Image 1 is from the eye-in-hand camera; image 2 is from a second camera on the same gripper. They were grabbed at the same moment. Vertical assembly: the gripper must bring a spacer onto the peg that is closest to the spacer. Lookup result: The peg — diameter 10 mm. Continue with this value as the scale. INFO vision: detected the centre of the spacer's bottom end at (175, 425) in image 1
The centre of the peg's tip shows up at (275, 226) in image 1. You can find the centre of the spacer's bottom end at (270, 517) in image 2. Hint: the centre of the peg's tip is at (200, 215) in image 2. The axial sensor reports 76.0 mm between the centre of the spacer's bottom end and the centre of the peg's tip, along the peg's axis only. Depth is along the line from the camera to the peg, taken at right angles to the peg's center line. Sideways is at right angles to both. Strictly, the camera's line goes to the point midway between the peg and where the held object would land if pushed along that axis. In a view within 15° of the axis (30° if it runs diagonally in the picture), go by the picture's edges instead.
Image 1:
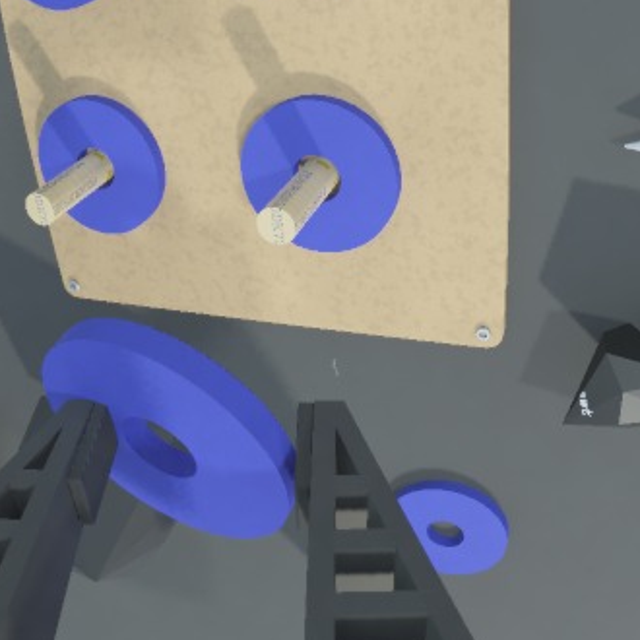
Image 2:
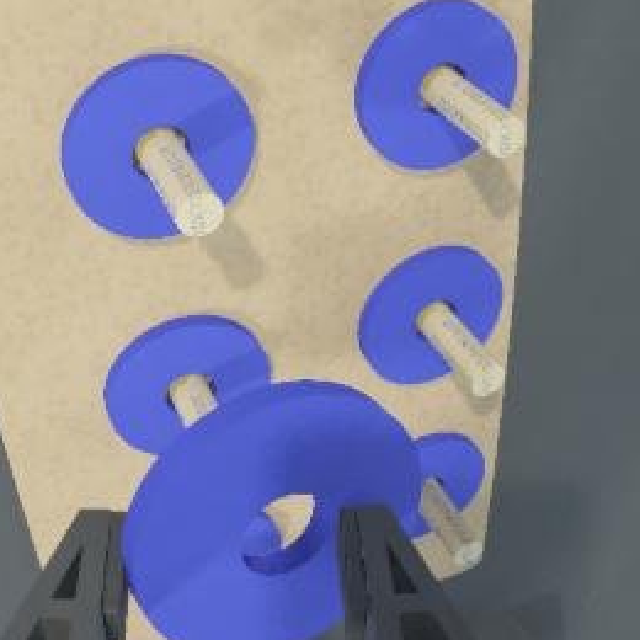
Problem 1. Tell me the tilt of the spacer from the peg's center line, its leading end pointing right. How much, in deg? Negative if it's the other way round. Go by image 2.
-9
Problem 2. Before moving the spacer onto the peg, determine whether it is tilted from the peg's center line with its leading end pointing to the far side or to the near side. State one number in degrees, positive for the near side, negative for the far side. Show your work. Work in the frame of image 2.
If it were straight, the spacer would be seen about 51° from end-on
It's seen about 44° from end-on
Its tail end leans 51 - 44 = 7° to the near side, so its leading end points to the far side
=> -7
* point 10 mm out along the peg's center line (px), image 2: (215, 240)
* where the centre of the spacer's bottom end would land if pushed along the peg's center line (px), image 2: (134, 248)
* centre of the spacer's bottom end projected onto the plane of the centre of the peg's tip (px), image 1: (330, 215)
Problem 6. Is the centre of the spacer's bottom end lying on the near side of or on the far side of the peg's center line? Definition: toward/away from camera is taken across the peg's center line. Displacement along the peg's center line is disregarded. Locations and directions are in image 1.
near side
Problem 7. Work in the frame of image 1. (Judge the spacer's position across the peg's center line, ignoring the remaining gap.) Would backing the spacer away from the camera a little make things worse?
No
